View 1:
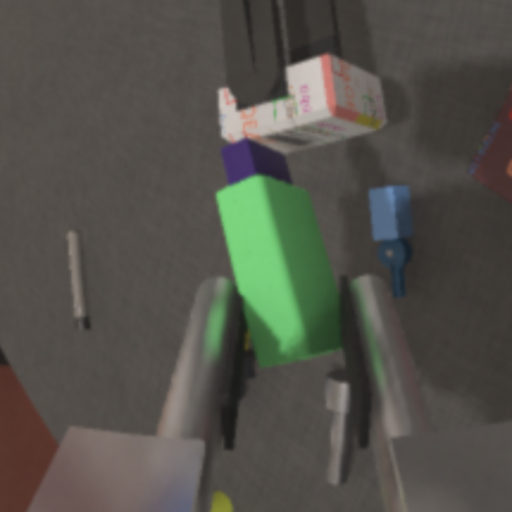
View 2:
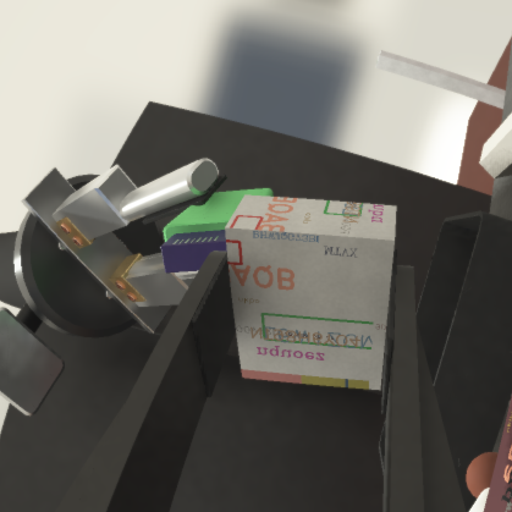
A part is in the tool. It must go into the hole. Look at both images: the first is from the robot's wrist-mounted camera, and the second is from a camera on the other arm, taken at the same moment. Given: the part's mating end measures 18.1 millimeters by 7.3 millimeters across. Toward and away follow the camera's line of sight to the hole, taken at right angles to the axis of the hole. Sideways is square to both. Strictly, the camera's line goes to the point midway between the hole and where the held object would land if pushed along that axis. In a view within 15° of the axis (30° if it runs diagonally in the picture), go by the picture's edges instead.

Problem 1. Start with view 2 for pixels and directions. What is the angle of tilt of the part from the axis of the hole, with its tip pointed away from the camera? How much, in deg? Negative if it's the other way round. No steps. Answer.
-13

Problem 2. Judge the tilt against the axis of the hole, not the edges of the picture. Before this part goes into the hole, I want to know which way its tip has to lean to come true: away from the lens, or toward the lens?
Away from the lens

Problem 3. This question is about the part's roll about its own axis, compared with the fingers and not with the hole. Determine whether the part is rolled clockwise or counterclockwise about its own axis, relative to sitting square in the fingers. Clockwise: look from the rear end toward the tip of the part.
Counterclockwise

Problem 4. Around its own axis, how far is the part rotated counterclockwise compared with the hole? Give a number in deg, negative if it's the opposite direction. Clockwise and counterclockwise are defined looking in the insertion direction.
-7

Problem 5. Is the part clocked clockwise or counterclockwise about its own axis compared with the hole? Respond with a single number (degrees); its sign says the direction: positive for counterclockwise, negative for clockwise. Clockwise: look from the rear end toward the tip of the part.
-7
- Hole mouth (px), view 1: (294, 138)
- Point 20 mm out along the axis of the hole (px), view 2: (324, 216)
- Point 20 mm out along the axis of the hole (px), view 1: (302, 206)
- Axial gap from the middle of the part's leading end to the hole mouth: 9.1 mm
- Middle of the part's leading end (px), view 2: (195, 257)
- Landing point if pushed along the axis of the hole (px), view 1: (250, 114)
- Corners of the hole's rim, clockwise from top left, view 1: (264, 137), (287, 131), (322, 139), (300, 145)

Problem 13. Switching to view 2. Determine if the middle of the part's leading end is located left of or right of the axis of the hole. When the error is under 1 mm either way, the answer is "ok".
Left
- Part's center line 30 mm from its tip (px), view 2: (225, 223)
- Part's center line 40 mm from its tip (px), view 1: (297, 315)
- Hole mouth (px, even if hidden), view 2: (312, 259)

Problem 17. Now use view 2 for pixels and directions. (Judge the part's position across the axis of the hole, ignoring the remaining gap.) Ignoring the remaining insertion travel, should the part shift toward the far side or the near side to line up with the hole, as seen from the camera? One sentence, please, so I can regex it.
It should shift toward the near side.

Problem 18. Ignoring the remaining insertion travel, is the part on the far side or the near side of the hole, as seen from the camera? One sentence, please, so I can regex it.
It is on the far side.
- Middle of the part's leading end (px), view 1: (253, 151)
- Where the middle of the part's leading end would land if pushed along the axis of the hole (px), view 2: (183, 277)

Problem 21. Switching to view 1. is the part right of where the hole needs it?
no

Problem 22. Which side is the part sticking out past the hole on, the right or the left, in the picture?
left
